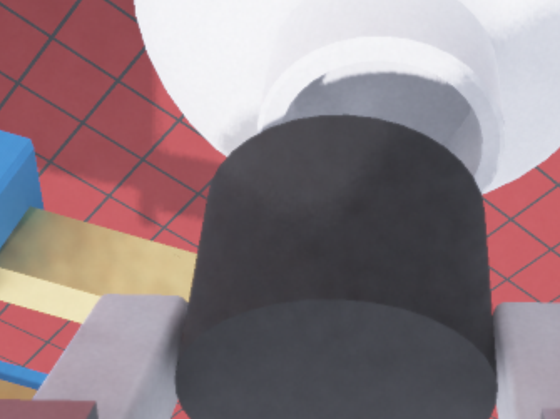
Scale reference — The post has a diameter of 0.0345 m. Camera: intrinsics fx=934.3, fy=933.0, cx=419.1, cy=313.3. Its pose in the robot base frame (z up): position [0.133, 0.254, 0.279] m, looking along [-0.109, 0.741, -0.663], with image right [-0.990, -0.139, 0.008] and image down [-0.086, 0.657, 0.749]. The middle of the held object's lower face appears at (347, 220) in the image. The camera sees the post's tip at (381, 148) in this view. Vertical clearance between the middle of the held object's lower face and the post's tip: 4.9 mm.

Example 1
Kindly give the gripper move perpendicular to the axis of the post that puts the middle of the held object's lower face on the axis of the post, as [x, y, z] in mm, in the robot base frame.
[-3.8, -9.7, 0.0]
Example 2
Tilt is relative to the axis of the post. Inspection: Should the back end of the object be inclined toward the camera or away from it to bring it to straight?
The back end should be inclined 4° toward the camera.
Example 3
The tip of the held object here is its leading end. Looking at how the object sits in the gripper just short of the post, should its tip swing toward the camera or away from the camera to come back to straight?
Its tip should swing 4° away from the camera.
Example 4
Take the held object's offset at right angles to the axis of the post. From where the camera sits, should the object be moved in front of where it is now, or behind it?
in front
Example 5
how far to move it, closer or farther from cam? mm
closer, 9.4 mm
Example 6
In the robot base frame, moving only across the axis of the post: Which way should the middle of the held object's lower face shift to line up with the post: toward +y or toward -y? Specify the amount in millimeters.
-y, 9.7 mm
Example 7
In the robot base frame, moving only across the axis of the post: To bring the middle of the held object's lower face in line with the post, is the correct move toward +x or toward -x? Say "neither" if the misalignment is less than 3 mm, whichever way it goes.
-x
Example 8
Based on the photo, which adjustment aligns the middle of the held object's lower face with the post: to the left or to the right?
Right
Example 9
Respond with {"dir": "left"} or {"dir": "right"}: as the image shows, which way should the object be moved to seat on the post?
{"dir": "right"}
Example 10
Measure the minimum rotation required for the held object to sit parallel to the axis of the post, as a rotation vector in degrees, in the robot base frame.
[4, 1, 0]
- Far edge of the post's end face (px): (375, 234)
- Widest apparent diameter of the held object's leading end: 278 px
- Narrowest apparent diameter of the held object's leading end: 190 px
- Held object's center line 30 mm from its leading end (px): (338, 398)
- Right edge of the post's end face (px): (498, 155)
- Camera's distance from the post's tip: 13.2 cm
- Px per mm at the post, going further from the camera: 5.7
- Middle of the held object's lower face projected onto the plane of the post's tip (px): (348, 197)
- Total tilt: 4°
